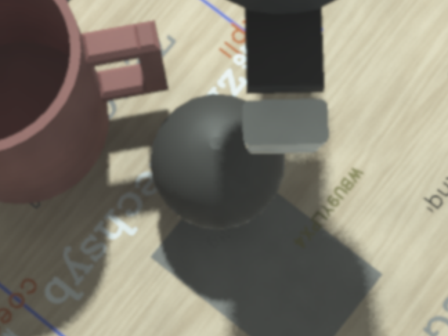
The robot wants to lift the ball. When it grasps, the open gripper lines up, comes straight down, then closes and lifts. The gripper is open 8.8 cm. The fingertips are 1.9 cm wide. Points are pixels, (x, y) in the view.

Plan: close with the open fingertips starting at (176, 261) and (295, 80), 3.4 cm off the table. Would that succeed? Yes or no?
Yes
